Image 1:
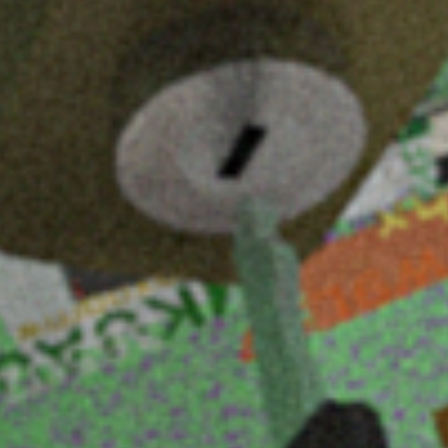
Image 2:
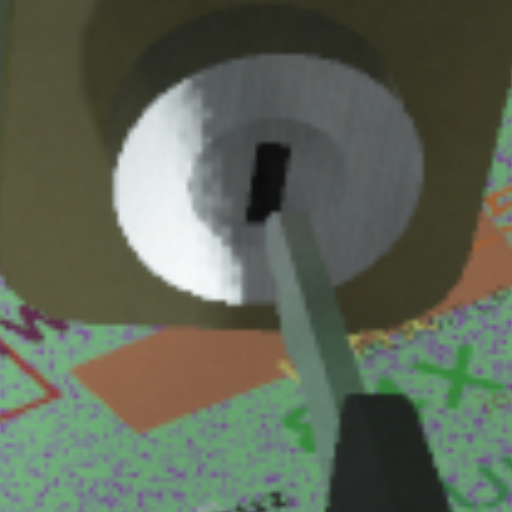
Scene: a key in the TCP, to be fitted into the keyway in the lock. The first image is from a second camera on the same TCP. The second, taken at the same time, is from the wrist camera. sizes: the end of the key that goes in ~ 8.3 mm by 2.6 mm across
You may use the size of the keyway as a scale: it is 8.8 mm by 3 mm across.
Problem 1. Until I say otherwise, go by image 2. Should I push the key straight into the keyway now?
No. Turn the key 2° clockwise, as seen from its back end. Then guide it straight in.
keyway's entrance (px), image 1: (241, 152)
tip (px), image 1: (252, 200)
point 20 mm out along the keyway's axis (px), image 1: (275, 301)
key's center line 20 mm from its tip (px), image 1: (287, 357)
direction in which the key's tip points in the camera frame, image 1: [-0.03, -0.69, 0.72]
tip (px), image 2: (280, 229)
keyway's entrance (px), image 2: (267, 183)
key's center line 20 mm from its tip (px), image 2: (327, 387)
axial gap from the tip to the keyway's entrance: 6.8 mm
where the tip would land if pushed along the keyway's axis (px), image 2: (267, 183)
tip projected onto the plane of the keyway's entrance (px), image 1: (241, 152)
